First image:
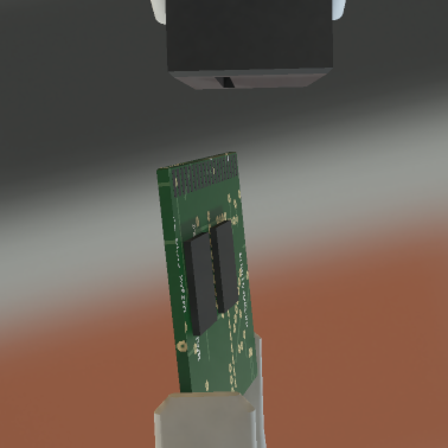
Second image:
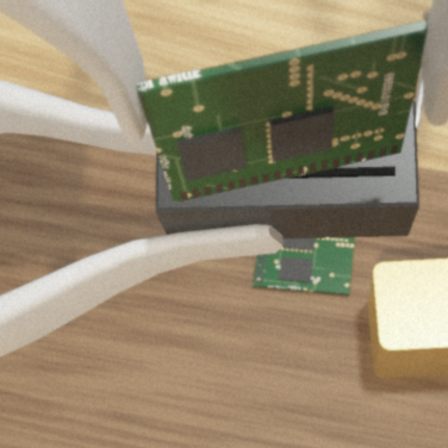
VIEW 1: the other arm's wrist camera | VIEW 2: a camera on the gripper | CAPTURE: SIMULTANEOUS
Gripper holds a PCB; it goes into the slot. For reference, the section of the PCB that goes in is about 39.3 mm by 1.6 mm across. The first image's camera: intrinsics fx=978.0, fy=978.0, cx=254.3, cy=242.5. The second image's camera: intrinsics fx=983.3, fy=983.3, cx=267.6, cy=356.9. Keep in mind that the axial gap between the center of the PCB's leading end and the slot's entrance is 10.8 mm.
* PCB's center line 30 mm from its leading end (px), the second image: [283, 87]
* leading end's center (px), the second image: [286, 174]
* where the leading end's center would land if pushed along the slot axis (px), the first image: [199, 83]

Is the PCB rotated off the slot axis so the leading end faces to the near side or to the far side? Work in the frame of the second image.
near side
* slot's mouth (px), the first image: [226, 83]

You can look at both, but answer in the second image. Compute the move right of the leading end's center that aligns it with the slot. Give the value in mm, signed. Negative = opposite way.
-0.2
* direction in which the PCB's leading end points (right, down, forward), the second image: [0.03, 0.23, 0.97]
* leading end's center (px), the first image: [201, 158]
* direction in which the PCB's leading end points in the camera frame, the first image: [-0.09, -0.99, -0.13]
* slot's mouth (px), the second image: [285, 173]
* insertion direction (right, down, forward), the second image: [0.04, 0.16, 0.99]
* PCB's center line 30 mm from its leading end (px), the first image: [221, 358]
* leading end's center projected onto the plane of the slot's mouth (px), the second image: [287, 194]

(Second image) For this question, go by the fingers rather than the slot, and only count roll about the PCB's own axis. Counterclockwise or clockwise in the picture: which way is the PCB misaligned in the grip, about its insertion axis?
counterclockwise

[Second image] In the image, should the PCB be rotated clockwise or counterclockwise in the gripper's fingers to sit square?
clockwise

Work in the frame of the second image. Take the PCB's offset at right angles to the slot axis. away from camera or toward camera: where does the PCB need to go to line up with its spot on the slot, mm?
away from camera, 3.9 mm

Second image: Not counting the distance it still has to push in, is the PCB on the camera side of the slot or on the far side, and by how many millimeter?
On the camera side, 3.9 mm.

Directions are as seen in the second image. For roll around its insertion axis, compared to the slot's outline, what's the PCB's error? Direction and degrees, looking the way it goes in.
Counterclockwise 12°

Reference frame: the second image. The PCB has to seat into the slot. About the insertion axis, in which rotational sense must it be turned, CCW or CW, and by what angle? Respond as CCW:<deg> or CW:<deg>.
CW:12

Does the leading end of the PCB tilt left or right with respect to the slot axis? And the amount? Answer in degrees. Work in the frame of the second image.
0°

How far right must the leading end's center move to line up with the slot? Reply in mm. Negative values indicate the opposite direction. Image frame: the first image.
3.9
